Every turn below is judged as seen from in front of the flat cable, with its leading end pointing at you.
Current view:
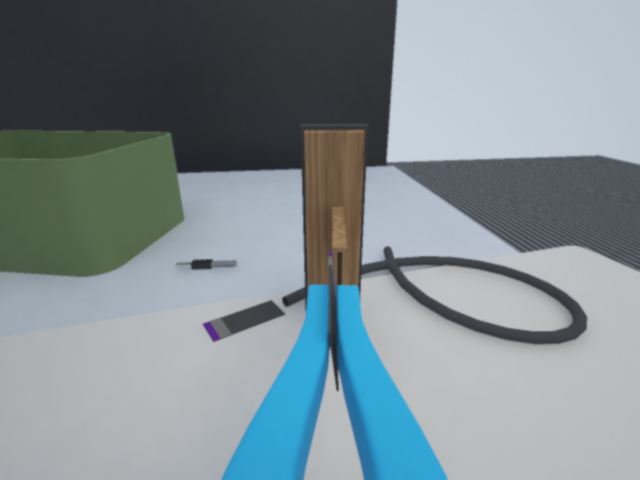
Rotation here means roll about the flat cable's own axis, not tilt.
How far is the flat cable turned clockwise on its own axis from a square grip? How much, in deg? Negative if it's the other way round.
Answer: +7.0
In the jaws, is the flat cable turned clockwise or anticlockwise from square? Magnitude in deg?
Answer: Clockwise, 7.0°
